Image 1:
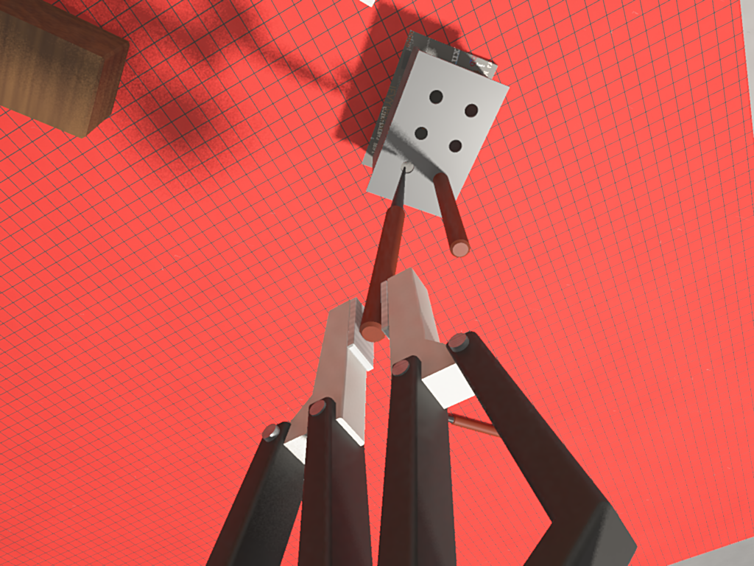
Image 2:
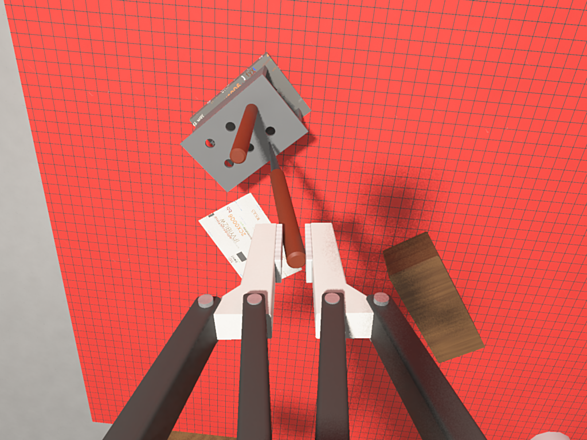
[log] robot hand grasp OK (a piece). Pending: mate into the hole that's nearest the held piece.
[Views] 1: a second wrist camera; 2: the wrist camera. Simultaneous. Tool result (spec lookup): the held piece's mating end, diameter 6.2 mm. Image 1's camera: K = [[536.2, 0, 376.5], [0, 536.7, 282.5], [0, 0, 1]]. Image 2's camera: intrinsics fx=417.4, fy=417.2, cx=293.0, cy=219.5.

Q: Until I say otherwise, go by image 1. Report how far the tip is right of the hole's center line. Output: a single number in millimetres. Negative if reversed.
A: -1.3
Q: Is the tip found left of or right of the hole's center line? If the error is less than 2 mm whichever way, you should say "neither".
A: neither
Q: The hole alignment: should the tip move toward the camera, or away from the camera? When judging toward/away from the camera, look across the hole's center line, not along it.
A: away
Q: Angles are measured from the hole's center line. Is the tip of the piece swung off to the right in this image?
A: Yes.
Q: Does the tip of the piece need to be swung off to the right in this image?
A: No.
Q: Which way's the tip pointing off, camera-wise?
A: Toward the camera.
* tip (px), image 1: (404, 167)
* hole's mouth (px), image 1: (407, 167)
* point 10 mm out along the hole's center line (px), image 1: (408, 174)
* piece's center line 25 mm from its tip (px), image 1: (400, 189)
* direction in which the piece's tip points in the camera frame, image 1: [0.12, -0.57, 0.81]
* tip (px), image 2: (269, 142)
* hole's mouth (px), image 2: (270, 131)
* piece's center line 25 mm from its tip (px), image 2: (273, 158)
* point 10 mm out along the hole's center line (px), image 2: (269, 136)
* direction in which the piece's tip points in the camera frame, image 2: [-0.13, -0.52, 0.84]
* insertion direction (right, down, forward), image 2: [0.00, -0.52, 0.86]
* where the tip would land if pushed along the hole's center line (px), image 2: (270, 136)
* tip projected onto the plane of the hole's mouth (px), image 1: (403, 160)
